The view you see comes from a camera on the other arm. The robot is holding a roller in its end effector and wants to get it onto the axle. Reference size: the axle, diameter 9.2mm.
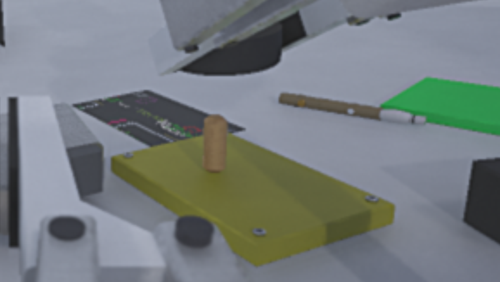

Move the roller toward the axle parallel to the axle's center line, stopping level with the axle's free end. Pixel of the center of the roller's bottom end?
[221, 117]

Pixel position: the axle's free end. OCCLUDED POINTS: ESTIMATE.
[215, 116]

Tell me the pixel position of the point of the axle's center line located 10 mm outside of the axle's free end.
[216, 92]

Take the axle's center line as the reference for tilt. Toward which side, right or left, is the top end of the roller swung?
left

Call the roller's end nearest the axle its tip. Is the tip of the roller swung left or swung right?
It's swung right.

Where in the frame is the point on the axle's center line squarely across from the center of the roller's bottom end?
[217, 59]

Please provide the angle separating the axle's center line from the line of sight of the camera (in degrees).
71 degrees

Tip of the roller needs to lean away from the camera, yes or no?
No

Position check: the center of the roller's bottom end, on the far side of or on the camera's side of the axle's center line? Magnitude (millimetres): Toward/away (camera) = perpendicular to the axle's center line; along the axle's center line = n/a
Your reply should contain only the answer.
Camera's side, 1.8 mm

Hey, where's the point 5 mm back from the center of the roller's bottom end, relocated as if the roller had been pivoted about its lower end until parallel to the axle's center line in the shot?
[224, 48]

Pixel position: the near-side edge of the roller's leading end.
[223, 76]
